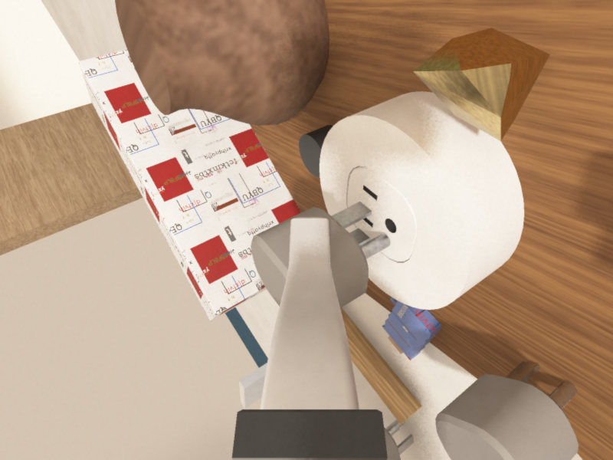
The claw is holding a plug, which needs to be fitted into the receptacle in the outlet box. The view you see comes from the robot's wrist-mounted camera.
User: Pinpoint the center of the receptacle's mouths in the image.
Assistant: [378, 215]
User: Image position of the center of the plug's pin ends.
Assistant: [375, 229]
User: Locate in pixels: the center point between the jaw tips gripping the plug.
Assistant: [309, 257]
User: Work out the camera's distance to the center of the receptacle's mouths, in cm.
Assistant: 13.9 cm
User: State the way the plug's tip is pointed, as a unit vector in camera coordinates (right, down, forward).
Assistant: [0.83, -0.42, 0.37]
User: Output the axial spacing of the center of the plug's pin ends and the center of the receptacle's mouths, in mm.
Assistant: 0.5
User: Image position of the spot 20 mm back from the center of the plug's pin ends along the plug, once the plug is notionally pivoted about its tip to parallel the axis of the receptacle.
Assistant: [328, 255]
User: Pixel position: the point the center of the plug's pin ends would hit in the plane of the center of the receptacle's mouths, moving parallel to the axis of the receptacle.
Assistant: [376, 228]
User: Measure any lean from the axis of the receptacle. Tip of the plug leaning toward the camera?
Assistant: Yes
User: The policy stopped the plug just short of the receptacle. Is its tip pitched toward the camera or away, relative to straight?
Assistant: Its tip is pitched toward the camera.
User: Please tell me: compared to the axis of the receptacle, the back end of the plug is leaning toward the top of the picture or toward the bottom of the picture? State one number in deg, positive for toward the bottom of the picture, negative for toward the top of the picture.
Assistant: -1.0
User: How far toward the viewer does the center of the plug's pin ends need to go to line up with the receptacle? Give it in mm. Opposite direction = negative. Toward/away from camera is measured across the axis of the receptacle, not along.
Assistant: 5.3
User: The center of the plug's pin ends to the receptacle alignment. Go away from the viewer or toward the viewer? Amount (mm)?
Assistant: 5.3 mm toward
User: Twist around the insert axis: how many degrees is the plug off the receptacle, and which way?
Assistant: 3.2°, counterclockwise
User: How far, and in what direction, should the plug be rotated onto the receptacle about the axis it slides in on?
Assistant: 3.2 degrees clockwise
